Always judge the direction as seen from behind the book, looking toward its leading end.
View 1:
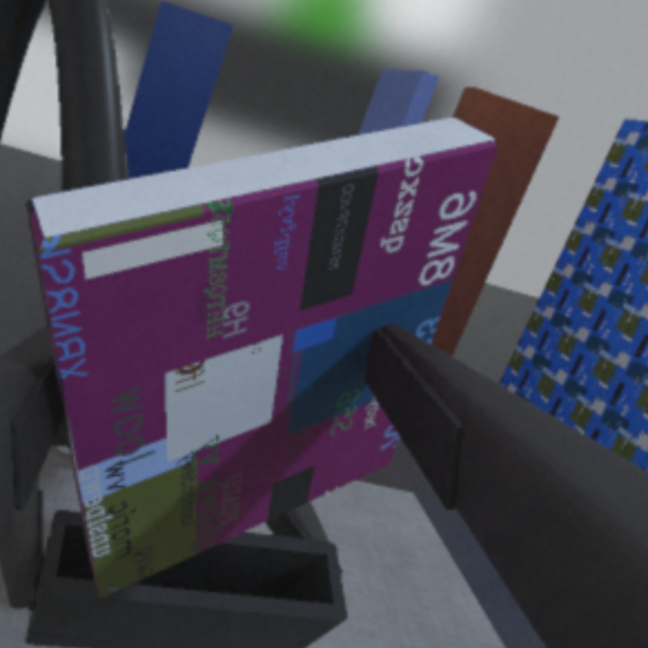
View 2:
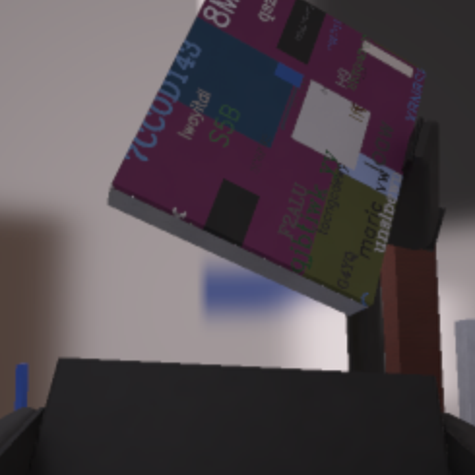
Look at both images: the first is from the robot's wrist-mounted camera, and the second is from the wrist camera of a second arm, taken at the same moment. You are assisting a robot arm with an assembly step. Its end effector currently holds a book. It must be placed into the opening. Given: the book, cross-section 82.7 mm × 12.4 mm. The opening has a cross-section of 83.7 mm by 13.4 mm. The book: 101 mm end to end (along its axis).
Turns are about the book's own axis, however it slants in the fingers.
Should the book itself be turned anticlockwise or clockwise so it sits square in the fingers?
Clockwise
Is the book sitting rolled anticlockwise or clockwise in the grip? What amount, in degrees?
23.2° anticlockwise
